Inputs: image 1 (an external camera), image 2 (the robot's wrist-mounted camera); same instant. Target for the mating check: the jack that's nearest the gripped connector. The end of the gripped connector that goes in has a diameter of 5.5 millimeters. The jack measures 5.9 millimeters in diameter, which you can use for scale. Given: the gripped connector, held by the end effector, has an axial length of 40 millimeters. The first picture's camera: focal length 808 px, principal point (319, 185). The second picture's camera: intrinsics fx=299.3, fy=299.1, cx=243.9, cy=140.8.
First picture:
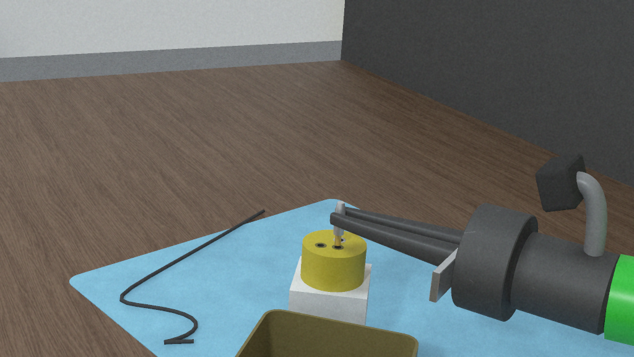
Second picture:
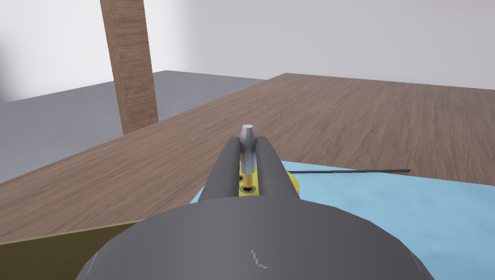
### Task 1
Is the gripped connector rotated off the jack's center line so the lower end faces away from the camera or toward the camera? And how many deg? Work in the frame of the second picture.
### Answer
0 degrees
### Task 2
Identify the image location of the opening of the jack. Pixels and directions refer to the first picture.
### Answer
(337, 247)
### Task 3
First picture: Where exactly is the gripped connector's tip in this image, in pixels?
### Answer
(337, 245)
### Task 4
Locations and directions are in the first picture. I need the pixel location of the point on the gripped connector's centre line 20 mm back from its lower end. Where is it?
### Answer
(339, 223)
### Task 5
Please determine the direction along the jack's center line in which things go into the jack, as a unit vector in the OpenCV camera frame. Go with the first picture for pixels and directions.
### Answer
[-0.06, 0.93, 0.37]
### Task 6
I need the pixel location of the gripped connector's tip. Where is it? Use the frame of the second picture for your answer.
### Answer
(248, 186)
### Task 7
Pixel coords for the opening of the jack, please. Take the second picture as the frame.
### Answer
(247, 188)
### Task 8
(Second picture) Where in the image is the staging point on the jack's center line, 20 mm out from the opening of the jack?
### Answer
(247, 160)
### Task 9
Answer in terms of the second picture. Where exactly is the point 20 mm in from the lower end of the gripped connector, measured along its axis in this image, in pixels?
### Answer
(247, 157)
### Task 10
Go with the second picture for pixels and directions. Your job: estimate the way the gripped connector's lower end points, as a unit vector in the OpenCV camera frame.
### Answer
[0.01, 0.92, 0.38]
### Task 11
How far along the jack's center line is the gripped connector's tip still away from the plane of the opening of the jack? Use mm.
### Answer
1.5 mm
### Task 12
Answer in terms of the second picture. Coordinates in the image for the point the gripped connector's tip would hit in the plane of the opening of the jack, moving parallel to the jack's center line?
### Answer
(248, 188)
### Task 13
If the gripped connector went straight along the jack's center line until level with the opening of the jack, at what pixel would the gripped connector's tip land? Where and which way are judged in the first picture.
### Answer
(337, 246)
